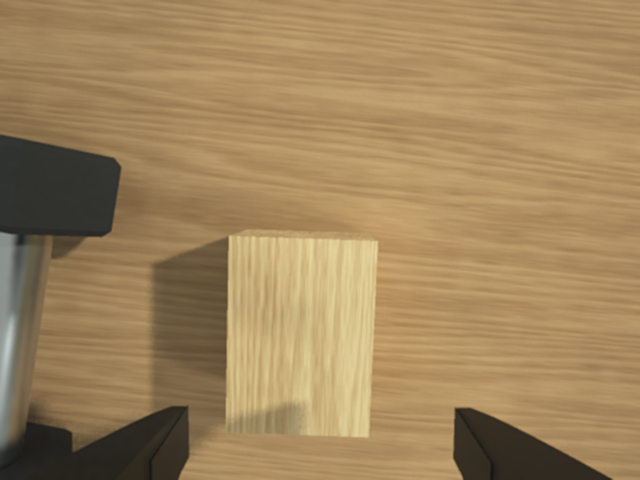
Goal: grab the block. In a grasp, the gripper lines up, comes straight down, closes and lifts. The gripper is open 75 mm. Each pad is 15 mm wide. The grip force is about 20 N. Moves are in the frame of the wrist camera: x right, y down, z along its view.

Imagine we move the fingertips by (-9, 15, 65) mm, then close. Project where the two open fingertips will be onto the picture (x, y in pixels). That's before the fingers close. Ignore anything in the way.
(212, 401) and (386, 402)

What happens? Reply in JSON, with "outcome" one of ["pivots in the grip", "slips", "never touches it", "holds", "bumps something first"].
{"outcome": "holds"}
